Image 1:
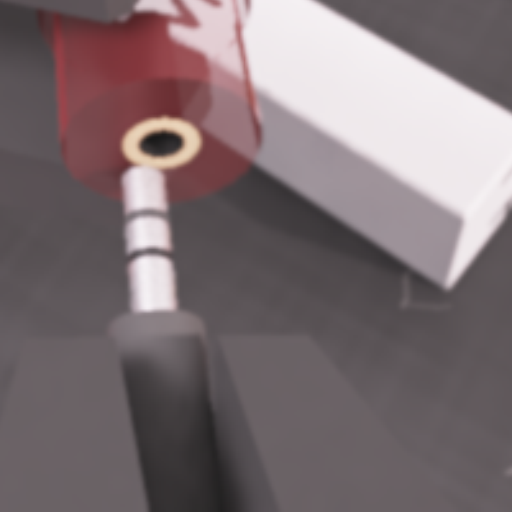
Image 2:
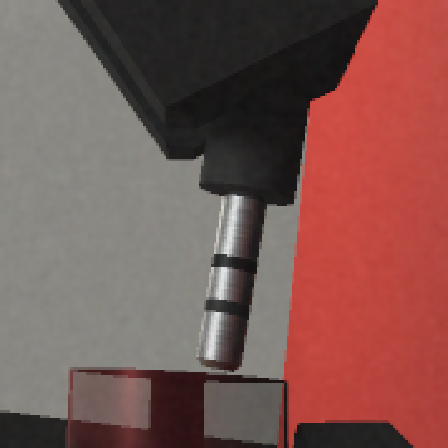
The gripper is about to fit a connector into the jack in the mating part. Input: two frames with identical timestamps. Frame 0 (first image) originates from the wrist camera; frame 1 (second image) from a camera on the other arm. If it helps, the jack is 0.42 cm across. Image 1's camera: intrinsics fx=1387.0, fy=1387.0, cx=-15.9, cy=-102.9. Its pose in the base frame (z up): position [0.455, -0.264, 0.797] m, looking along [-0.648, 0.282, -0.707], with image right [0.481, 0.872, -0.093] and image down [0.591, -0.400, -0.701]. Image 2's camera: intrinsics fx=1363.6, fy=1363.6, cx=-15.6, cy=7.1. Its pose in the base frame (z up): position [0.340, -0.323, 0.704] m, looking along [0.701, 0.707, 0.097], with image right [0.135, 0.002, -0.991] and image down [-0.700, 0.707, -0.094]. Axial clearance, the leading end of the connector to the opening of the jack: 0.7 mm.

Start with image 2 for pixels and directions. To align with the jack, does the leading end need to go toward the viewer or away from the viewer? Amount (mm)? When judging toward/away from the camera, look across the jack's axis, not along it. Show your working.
Image 2: leading end at (217, 368), jack at (177, 375)
Image 1: leading end at (142, 172), jack at (161, 143)
Let g be the gap along the axis, d the offset away from image 2's camera, and s the offset to the right in image 2
s ≈ 3.1 mm
In image 2 it looks 0.7 mm out along the axis: 1.0 g - 0.04 d = 0.7
In image 1 it looks -1.9 mm across the axis (right is positive): 0.99 d - 0.15 s = -1.9
Solving: g = 0.6 mm, d = -1.4 mm
=> Away, 1.4 mm
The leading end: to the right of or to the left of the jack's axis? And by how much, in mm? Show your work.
Leading end at (217, 368), jack at (177, 375)
Gap along the axis ≈ 0.7 mm
Pushed straight in, it lands at (217, 377)
Its miss has a component of 40.0 px to the right
Scale that way ≈ 12.81 px/mm
Offset = 40.0 / 12.81 = 3.1 mm
=> Right, 3.1 mm
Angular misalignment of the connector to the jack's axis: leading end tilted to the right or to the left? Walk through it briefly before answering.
Leading end at (217, 368)
20 mm back along its center line: (257, 123)
If it were straight, that would be at (219, 119)
The difference has a component of 38.3 px to the right
At about 12.32 px/mm, that's 38.3 / 12.32 = 3.1 mm
Its back end leans asin(3.1 / 20) = 9° that way, so its leading end points to the left
=> Left
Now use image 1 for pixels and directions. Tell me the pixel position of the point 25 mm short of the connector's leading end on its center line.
(167, 468)
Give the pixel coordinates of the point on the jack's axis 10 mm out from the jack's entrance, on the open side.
(174, 242)
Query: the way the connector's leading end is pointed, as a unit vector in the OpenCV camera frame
[0.00, -0.77, 0.63]
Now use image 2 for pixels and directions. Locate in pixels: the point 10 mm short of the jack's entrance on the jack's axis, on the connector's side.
(179, 249)
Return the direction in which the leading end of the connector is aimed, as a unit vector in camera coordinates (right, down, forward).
[-0.21, 0.94, -0.26]
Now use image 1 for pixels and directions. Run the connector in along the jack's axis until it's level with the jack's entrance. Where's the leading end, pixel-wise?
(141, 166)
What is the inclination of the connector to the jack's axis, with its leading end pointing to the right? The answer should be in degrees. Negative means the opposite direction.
+2
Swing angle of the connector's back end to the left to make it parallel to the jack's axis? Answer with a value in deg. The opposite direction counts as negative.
-2
